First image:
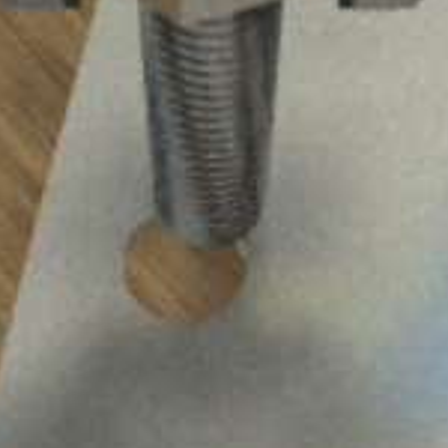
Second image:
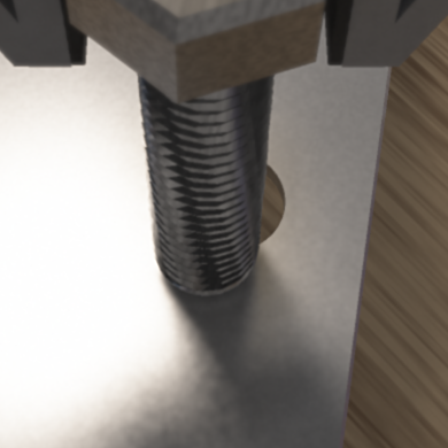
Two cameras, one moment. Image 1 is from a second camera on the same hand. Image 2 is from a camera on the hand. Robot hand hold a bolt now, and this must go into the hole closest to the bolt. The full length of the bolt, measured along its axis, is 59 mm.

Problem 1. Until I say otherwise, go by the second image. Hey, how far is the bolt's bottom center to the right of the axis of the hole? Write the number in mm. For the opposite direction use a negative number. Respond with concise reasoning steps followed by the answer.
Bottom at (205, 247), hole at (229, 200)
Gap along the axis ≈ 1.5 mm
Pushed straight in, it lands at (205, 253)
Its miss has a component of 22.6 px left
Scale that way ≈ 8.78 px/mm
Offset = 22.6 / 8.78 = 2.6 mm
=> -2.6

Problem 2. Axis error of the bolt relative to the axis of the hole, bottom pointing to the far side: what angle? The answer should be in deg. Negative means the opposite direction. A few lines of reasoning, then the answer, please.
If it were straight, the bolt would be seen about 23° from end-on
It's seen about 23° from end-on
Its top leans 23 - 23 = 0°
=> 0

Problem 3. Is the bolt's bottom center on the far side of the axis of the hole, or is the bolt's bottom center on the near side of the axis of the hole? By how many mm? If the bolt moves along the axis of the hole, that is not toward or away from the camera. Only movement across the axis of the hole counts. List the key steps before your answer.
The second image: bottom at (205, 247), hole at (229, 200)
The first image: bottom at (210, 200), hole at (184, 263)
Let g be the gap along the axis, d the offset away from the second image's camera, and s the offset to the right in the second image
s ≈ -2.6 mm
In the second image it looks -5.4 mm out along the axis: 0.43 g + 0.9 d + 0.02 s = -5.4
In the first image it looks 6.6 mm out along the axis: 0.38 g - 0.92 d + 0.06 s = 6.6
Solving: g = 1.6 mm, d = -6.7 mm
=> Near side, 6.7 mm
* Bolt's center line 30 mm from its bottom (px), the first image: (210, 50)
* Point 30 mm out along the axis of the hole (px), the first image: (178, 127)
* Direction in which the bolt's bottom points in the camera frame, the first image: [0.00, 0.56, 0.83]
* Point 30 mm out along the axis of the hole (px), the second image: (234, 62)
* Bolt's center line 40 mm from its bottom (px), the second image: (205, 56)
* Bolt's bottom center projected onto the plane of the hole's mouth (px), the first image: (210, 206)

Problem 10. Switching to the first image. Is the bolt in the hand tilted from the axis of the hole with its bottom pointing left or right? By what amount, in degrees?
0°
